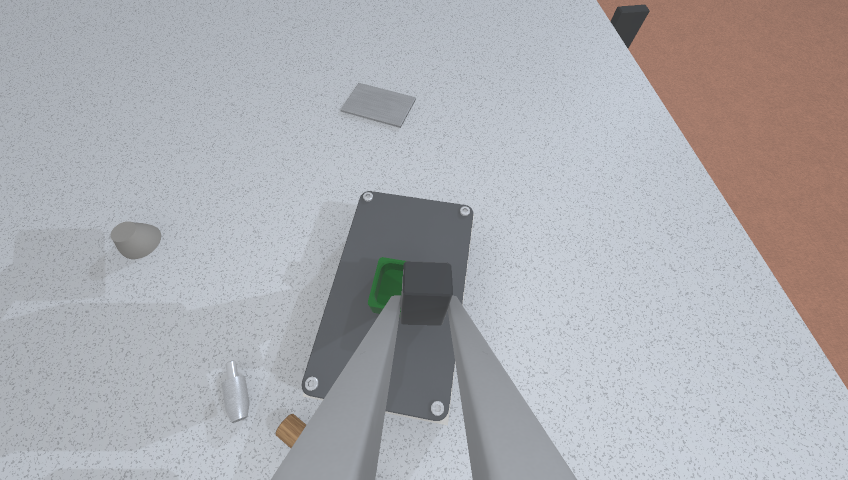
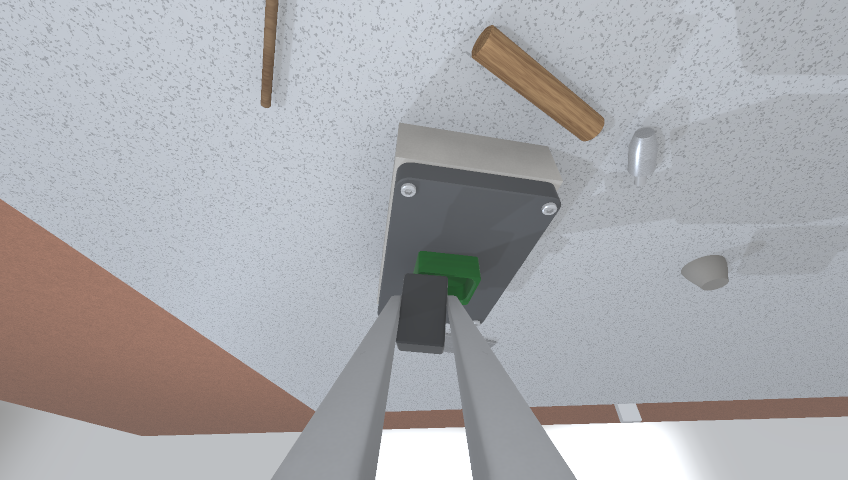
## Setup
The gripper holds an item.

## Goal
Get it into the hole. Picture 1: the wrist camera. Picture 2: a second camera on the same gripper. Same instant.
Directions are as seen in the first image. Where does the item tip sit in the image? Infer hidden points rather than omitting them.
[421, 310]
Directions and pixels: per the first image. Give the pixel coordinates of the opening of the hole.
[403, 285]
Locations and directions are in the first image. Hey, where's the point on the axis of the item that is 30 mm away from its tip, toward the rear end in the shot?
[427, 279]
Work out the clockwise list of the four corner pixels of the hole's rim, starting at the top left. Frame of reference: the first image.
[382, 260], [432, 269], [425, 311], [372, 302]
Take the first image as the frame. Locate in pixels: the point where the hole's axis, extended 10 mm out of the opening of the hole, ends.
[402, 278]
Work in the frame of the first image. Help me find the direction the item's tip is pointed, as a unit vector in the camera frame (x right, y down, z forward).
[-0.09, 0.59, 0.80]
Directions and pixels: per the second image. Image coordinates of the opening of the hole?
[444, 289]
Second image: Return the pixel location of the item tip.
[426, 281]
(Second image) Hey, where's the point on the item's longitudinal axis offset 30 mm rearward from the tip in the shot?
[420, 345]
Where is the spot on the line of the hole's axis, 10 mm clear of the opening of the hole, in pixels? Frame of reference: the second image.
[445, 306]
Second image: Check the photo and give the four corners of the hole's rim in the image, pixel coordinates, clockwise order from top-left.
[422, 274], [476, 280], [464, 303], [415, 298]
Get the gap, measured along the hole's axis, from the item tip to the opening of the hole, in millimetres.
3.8 mm
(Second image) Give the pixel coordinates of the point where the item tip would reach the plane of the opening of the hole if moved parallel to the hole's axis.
[426, 274]
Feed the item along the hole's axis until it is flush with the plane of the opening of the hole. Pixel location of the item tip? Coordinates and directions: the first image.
[421, 312]
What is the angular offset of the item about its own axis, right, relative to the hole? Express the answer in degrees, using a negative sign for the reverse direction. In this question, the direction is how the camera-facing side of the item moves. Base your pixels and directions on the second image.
-10
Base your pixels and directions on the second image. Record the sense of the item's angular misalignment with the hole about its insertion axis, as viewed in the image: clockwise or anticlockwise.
anticlockwise
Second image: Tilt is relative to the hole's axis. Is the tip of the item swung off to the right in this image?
Yes.
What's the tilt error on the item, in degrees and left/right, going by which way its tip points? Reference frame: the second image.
5° right
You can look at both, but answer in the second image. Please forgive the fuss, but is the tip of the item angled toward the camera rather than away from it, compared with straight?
Yes
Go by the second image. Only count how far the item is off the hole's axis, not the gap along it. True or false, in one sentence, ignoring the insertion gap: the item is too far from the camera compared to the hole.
False, it is not too far from the camera.
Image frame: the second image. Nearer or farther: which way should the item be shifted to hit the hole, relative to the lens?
Farther
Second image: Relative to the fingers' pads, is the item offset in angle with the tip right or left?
right
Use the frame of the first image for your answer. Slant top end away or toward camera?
toward
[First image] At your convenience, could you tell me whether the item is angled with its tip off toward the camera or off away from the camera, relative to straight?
Toward
